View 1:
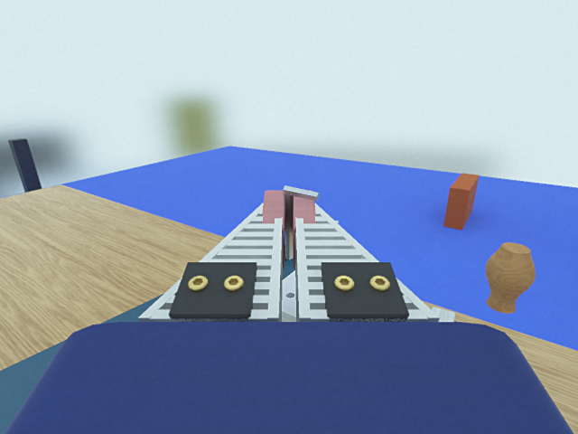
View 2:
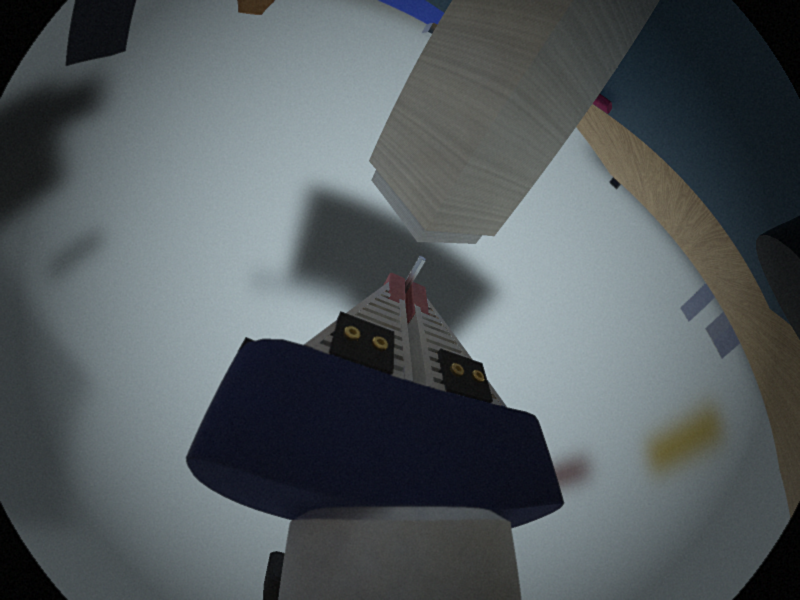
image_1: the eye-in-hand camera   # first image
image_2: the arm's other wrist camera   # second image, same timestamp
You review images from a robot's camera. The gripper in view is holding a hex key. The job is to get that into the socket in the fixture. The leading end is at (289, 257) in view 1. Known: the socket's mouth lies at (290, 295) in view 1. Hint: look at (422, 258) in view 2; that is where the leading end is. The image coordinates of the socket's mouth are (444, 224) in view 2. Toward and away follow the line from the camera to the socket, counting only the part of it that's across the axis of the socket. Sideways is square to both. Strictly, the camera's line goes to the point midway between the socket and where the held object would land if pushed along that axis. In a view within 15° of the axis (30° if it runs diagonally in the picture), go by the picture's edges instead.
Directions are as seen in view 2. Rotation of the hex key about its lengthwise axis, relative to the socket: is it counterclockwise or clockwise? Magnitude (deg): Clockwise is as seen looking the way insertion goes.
Can't tell exactly from this view: probably between 3.0° counterclockwise and 49.0° counterclockwise. A closer look or another angle would help.
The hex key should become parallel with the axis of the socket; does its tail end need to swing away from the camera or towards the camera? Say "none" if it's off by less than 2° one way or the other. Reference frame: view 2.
Away
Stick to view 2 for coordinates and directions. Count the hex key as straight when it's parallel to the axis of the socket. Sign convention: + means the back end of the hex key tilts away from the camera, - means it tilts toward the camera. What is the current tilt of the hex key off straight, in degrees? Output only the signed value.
-11.7
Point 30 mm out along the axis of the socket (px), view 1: (289, 230)
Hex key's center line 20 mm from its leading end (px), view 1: (289, 216)
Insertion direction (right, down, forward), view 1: [0.02, 0.93, 0.38]
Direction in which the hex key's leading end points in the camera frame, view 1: [0.00, 0.83, 0.56]
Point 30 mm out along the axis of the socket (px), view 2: (409, 277)
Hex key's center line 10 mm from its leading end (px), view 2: (411, 277)
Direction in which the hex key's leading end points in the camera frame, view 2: [0.44, -0.74, -0.50]
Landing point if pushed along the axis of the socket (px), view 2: (444, 224)
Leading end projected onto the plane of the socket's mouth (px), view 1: (289, 295)
